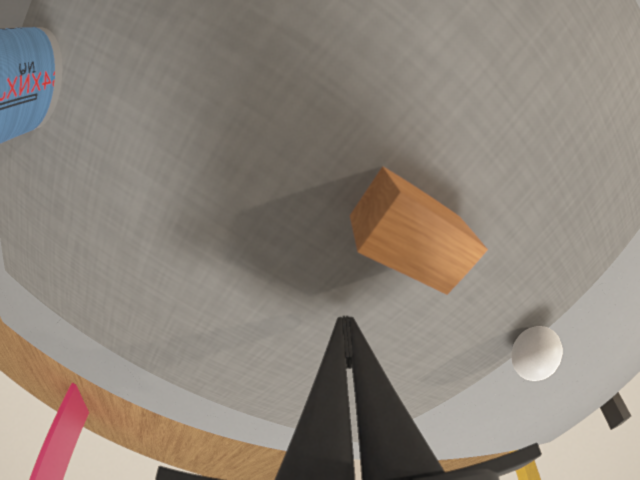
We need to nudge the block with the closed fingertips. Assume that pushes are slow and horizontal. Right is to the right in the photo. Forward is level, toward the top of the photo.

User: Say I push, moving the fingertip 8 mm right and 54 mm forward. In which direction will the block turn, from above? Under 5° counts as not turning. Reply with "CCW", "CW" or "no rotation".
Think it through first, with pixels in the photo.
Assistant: The push goes from (344, 322) to (373, 220).
In the photo, it goes mostly up.
The center of mass is at (417, 231).
The push's line passes left of the center of mass.
Pushing up, left of the center of mass, turns it clockwise.
Answer: CW

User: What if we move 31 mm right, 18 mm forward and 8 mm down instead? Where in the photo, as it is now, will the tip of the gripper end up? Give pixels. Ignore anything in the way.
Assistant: (410, 280)

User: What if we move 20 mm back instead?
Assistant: (342, 347)

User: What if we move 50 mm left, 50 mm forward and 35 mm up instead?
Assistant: (186, 291)
